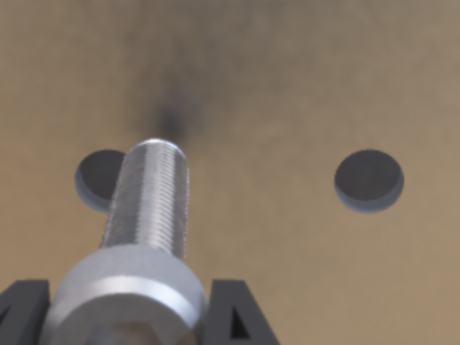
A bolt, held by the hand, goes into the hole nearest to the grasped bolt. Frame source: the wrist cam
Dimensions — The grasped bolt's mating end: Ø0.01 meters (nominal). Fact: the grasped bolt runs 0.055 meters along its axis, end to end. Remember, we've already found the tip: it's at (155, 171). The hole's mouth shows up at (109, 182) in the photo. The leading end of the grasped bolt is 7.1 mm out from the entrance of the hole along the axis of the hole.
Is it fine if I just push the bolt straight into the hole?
No. Swing the bolt's back end 7° farther from the camera, pivoting on its tip. Shift the bolt 5.8 mm left and 7.4 mm farther from the camera. Then push it straight in.
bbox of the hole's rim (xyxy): [74, 149, 144, 213]
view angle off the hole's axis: 27°
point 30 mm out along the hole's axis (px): (68, 286)
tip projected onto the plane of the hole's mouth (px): (161, 151)
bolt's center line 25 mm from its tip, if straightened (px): (129, 258)
